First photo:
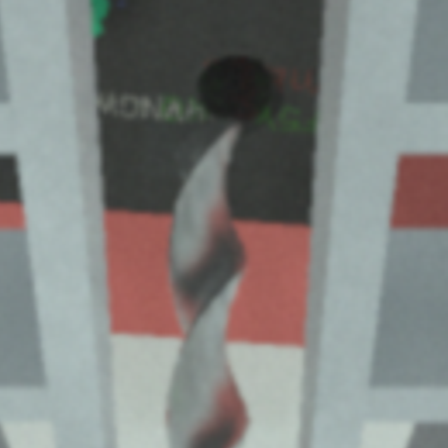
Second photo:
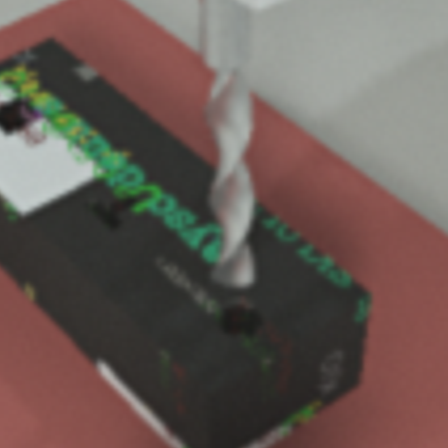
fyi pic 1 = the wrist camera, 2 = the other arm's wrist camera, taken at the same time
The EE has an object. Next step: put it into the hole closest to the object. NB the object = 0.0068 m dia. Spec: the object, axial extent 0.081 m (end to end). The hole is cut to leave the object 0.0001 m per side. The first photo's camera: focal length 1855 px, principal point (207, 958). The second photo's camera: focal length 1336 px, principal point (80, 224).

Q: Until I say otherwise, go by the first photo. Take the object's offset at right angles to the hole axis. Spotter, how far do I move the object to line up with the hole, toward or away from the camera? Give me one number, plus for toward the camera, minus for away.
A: -0.9 mm
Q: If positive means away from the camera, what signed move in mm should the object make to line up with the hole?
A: +0.9 mm
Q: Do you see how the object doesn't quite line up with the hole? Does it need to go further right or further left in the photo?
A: It needs to go further right.
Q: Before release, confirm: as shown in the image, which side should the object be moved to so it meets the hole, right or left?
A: Right
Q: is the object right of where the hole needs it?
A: no
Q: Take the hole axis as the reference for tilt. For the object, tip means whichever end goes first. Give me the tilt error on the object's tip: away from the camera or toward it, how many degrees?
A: Toward the camera, 2°
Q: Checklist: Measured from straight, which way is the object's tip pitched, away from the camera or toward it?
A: The tip is pitched 2° toward the camera.
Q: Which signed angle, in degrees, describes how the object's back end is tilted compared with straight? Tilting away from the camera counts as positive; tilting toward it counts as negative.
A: +2°
